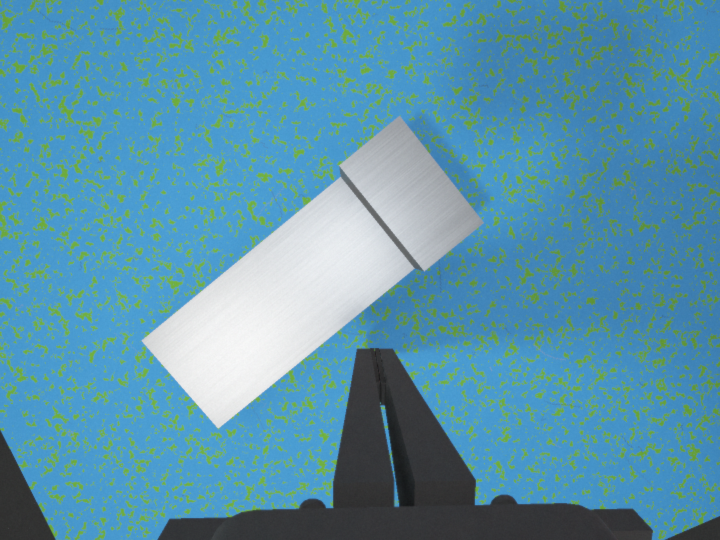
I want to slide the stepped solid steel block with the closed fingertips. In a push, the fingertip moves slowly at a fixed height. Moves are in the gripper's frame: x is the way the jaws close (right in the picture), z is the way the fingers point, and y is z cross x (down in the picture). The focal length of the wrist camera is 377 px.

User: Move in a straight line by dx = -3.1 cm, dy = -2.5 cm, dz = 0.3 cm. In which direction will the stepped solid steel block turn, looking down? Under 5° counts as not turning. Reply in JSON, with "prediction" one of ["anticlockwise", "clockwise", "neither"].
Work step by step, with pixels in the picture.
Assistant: The push goes from (374, 356) to (301, 299).
In the picture, it goes mostly left.
The center of mass is at (326, 265).
The push's line passes below the center of mass.
Pushing left, below the center of mass, turns it clockwise.
Answer: {"prediction": "clockwise"}

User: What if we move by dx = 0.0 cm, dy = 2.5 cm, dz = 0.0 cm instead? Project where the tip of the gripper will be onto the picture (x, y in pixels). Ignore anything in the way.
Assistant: (374, 409)

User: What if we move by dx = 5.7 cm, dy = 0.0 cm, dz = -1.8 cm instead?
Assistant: (523, 373)
